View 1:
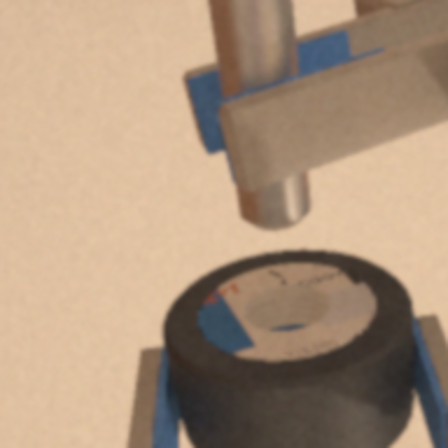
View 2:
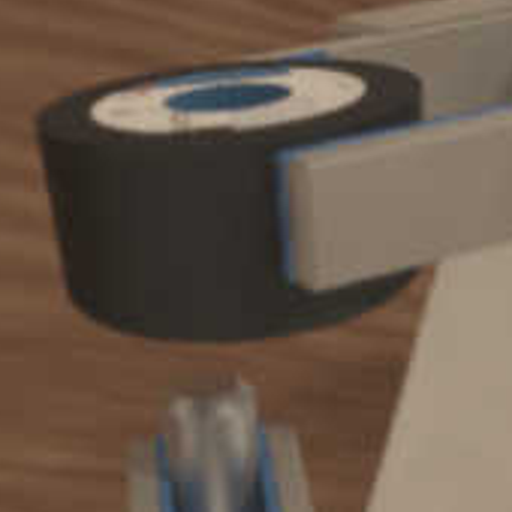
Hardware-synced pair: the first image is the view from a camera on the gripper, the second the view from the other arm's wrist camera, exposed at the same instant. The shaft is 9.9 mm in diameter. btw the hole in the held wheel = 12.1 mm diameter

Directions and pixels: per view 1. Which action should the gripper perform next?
Shift the held wheel 0.5 cm farther from the camera. Then slide it straight on.

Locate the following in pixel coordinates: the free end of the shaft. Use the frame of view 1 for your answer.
(276, 219)

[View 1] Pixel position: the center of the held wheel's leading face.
(286, 307)

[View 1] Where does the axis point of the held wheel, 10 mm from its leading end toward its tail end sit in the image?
(293, 364)

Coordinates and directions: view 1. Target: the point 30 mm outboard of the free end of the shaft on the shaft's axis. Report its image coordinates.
(297, 390)

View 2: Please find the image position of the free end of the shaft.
(204, 384)

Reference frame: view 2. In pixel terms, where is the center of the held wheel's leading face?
(243, 272)

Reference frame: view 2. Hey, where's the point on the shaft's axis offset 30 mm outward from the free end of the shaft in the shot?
(169, 81)

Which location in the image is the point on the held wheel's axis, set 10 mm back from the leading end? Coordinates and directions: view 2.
(234, 172)

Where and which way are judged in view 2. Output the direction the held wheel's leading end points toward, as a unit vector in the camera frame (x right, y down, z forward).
[0.09, 0.85, 0.52]

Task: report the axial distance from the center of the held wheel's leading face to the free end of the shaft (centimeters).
1.1

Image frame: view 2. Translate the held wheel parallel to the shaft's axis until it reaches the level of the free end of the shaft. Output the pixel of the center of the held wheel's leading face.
(252, 371)

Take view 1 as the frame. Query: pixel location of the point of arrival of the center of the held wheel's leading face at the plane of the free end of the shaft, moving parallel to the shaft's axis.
(278, 237)
